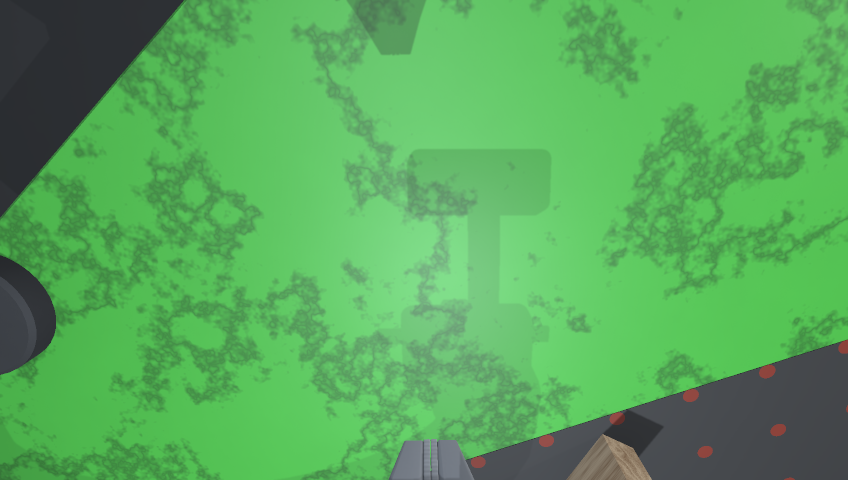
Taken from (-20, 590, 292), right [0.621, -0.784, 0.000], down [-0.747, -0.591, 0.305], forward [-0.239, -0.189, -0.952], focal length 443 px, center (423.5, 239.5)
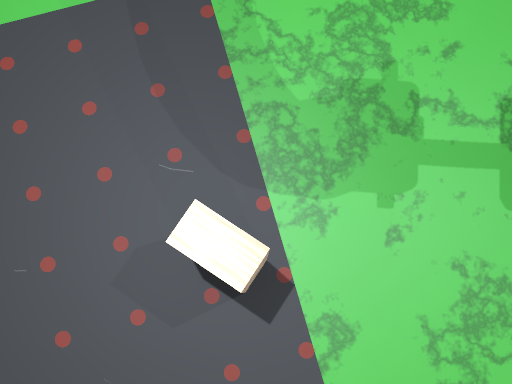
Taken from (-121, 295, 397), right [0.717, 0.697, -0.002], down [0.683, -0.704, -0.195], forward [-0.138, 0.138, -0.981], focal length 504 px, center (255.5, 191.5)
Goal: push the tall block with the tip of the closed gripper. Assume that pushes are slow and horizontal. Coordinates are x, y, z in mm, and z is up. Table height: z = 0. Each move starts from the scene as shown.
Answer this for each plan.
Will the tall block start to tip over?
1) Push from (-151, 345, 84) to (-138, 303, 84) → Yes.
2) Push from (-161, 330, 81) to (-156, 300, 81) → Yes.
